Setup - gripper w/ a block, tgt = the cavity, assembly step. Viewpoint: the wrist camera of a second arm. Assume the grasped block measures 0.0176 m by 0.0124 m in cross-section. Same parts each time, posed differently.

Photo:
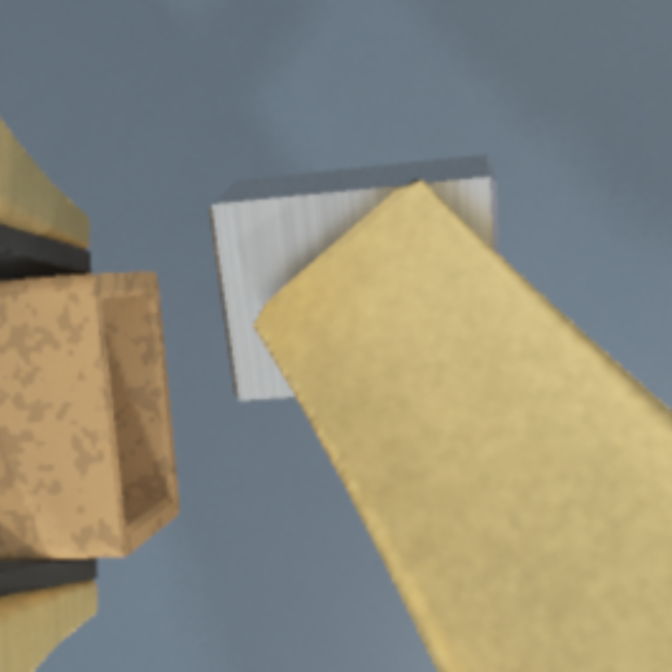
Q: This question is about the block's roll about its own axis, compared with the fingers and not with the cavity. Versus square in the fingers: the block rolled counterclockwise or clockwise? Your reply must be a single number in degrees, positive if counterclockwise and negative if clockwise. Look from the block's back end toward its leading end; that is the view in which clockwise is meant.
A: 13
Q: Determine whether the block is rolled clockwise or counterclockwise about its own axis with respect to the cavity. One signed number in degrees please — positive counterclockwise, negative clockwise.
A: 13
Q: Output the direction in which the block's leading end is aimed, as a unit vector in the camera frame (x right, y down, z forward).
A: [-0.98, 0.06, 0.17]

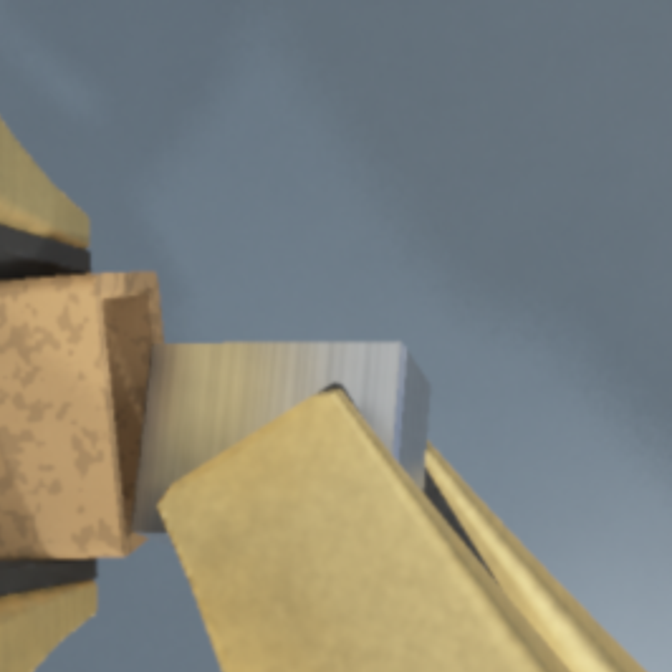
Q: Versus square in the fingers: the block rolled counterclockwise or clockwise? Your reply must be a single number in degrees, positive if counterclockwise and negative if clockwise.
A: -19
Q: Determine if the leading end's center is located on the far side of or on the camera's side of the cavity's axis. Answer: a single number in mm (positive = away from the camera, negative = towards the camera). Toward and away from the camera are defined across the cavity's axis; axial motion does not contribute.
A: 2
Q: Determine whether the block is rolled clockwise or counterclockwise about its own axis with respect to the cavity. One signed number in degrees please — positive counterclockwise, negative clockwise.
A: -22
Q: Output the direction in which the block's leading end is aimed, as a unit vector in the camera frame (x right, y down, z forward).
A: [-0.95, -0.03, 0.32]

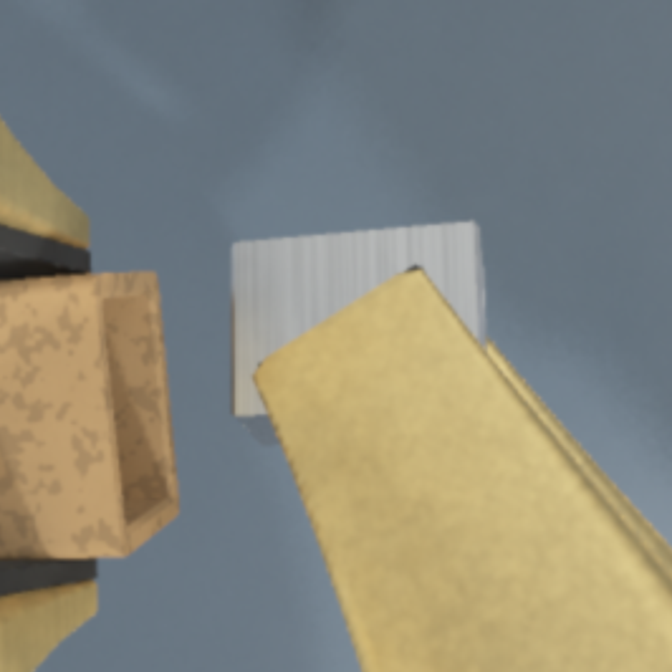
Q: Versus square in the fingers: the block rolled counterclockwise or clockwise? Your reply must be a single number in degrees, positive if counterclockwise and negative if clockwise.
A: -20
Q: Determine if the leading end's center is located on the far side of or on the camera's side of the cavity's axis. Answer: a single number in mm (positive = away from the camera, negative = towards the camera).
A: 11
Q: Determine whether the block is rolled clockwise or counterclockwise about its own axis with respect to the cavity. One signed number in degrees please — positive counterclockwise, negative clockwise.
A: -22
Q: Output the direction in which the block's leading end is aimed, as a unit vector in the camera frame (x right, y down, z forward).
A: [-0.98, 0.05, 0.20]

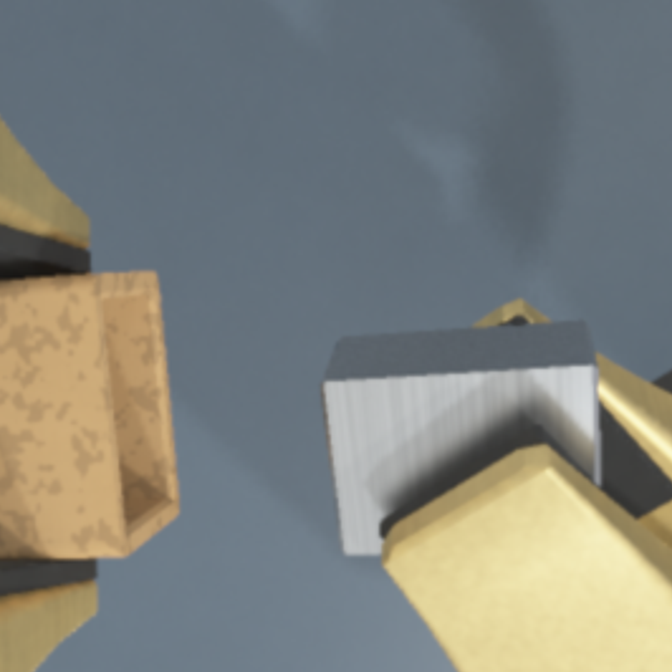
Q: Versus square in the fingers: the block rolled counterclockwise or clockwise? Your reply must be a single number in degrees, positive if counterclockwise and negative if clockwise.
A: -14
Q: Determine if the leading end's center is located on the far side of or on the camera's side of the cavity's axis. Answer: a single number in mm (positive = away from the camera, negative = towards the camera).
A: 6
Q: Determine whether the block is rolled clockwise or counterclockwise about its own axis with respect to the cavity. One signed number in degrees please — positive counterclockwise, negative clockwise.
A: 15
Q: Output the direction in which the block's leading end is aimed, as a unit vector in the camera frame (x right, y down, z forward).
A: [-0.98, 0.04, 0.21]

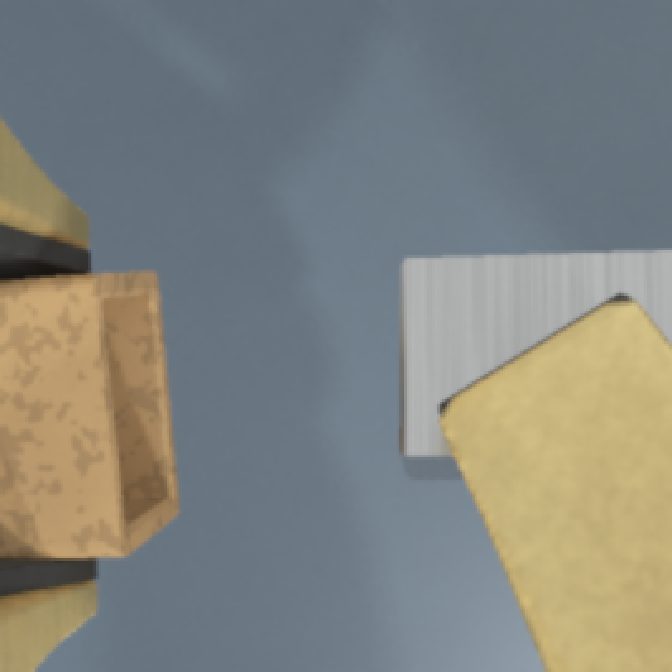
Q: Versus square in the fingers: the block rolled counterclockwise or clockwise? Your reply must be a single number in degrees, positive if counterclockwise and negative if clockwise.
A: -20
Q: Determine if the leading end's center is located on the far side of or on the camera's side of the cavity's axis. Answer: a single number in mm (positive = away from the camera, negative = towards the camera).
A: 1
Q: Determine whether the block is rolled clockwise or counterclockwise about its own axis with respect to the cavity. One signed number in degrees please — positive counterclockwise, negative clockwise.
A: -20
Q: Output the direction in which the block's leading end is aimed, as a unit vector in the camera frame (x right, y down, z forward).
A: [-0.99, 0.00, 0.15]

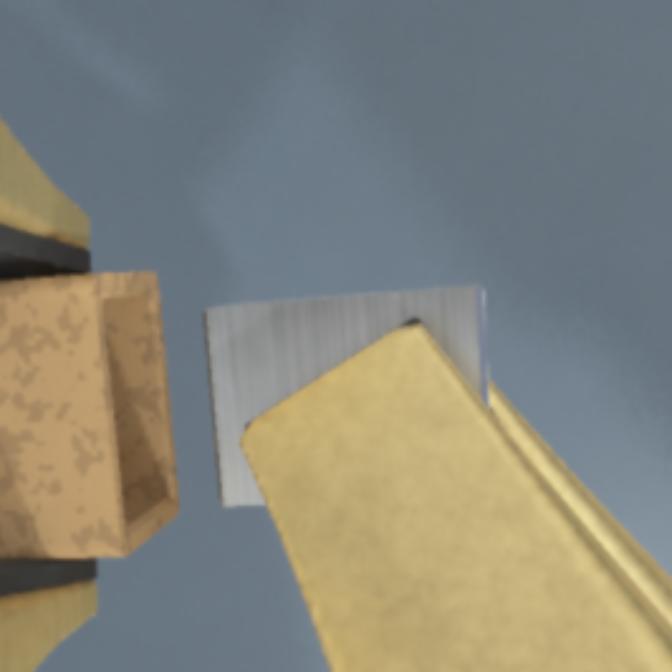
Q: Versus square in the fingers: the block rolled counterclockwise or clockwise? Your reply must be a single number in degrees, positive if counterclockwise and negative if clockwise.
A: 0
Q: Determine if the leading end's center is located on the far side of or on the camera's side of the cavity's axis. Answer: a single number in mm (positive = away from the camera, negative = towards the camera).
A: 0
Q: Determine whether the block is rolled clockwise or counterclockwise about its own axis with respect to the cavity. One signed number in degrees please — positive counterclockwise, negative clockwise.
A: 0
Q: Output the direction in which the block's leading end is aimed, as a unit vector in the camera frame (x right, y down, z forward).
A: [-0.98, 0.05, 0.20]

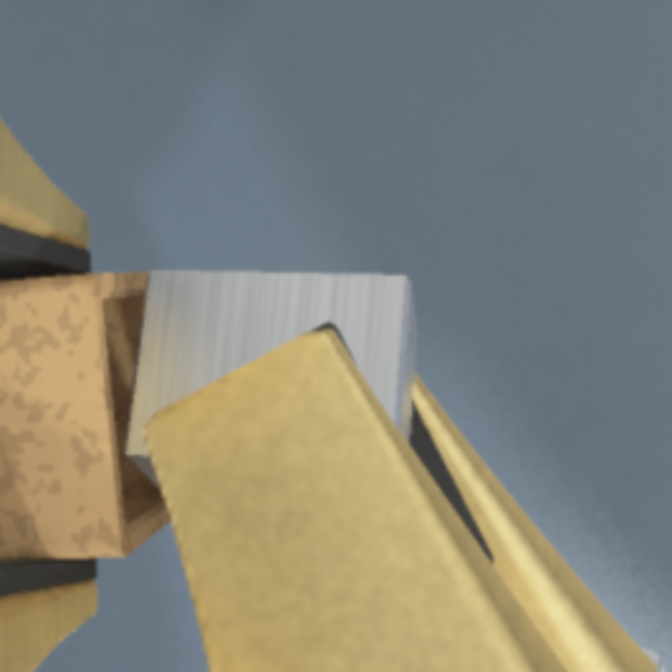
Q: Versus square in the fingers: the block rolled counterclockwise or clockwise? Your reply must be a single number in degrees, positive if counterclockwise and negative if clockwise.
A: -26
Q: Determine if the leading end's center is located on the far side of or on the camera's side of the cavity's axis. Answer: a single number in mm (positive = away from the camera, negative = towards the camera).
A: 0
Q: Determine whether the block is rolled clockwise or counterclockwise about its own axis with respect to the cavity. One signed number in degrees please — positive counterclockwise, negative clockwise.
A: -26
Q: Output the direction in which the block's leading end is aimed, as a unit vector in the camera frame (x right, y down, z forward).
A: [-0.98, -0.05, 0.18]

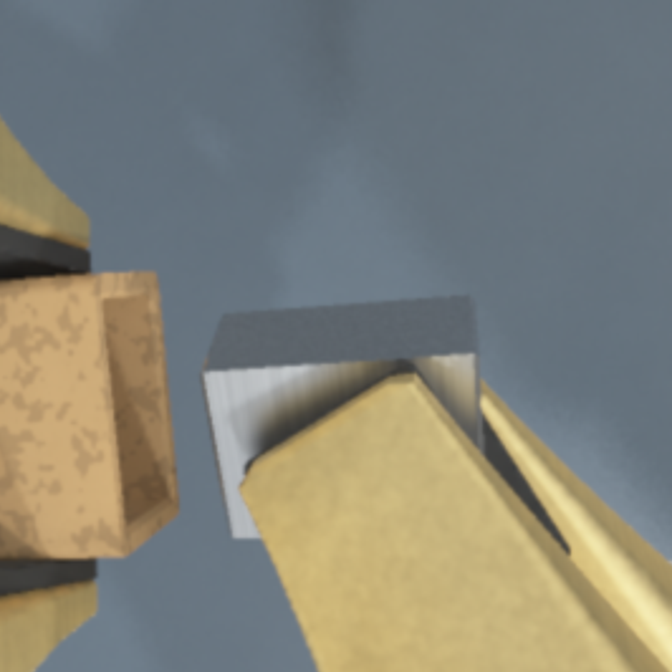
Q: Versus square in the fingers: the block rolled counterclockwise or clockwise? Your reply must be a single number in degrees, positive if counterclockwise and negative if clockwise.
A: 14
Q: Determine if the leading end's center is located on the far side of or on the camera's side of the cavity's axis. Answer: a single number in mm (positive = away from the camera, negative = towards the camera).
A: 2
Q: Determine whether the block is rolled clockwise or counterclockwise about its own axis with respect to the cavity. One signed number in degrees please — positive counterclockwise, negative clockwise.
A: 22
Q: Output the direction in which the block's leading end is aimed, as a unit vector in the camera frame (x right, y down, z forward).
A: [-0.98, 0.05, 0.17]
